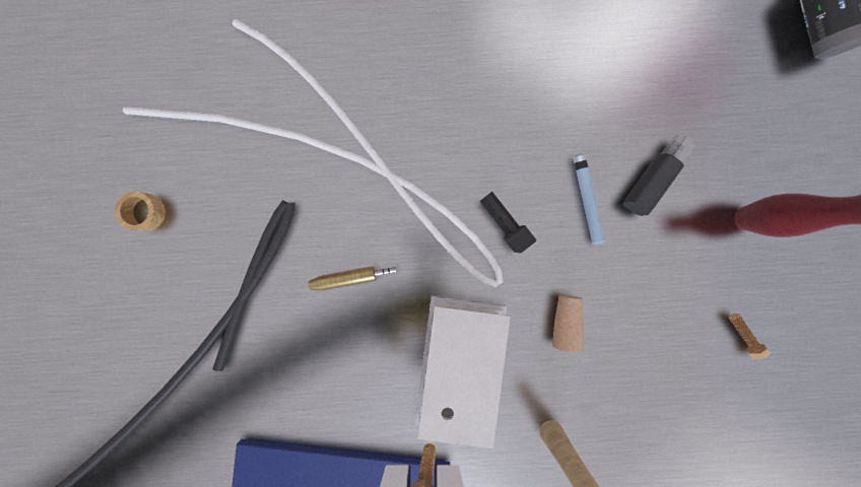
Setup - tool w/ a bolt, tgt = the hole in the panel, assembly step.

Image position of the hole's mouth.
(447, 413)
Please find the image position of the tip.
(429, 448)
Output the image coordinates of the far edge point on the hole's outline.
(447, 420)
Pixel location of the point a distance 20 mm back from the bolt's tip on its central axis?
(424, 482)
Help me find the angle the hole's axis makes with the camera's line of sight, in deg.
26 degrees
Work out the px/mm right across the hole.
1.8
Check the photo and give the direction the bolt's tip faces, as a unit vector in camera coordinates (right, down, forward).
[0.10, -0.10, 0.99]
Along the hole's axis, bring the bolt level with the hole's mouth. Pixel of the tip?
(429, 412)
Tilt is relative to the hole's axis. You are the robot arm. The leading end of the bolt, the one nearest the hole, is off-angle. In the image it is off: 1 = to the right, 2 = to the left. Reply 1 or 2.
1
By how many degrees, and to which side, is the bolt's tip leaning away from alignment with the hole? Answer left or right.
6 degrees, right
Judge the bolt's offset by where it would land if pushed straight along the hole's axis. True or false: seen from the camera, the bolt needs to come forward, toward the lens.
False
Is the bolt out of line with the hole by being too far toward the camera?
Yes
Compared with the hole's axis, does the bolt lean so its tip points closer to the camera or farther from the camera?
Closer
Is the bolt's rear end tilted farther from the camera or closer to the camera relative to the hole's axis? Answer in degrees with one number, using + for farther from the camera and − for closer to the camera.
5
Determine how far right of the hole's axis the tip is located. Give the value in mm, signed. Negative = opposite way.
-10
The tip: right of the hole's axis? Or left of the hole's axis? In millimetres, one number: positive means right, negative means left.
-10
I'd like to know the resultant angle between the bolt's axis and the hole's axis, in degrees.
8 degrees
